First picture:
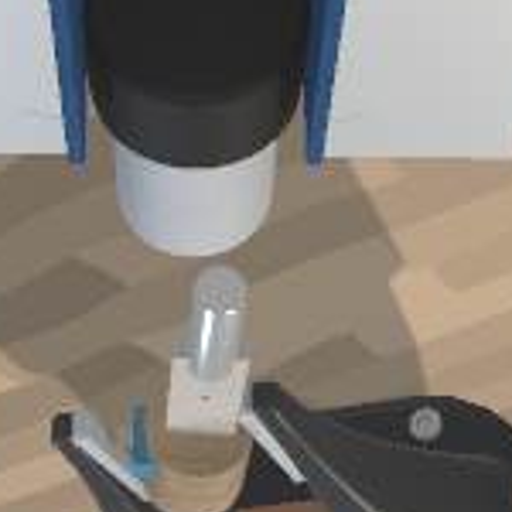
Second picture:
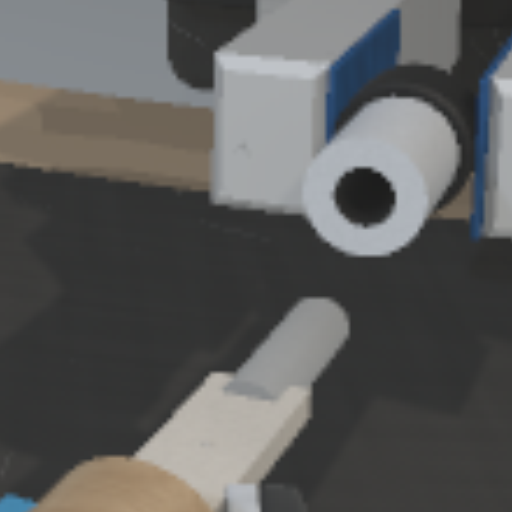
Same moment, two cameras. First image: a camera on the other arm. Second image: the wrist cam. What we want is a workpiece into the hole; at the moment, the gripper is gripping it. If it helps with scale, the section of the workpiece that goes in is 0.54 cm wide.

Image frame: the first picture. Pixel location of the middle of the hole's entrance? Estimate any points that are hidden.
(194, 187)

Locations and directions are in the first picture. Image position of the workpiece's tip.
(220, 289)

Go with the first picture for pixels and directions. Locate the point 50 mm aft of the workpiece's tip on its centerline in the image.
(194, 461)

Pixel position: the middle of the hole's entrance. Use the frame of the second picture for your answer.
(364, 197)

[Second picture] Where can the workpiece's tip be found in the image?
(320, 322)

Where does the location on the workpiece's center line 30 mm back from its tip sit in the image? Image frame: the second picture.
(179, 490)

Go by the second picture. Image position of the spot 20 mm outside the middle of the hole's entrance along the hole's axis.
(306, 268)

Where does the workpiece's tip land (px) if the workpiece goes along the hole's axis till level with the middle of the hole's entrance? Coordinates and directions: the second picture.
(389, 230)

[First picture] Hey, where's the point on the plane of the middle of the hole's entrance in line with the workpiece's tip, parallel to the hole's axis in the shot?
(227, 154)

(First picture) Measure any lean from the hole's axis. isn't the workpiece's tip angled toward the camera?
yes

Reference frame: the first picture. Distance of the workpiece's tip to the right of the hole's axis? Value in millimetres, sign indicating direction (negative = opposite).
2.7

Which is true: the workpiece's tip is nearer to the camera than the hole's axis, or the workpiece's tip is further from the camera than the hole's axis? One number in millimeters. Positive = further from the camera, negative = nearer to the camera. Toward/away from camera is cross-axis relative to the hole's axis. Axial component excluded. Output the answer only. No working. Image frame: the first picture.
3.3

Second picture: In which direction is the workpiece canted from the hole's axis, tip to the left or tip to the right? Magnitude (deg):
Right, 3°

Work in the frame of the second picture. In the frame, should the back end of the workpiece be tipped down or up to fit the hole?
up

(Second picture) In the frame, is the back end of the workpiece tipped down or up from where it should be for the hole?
down
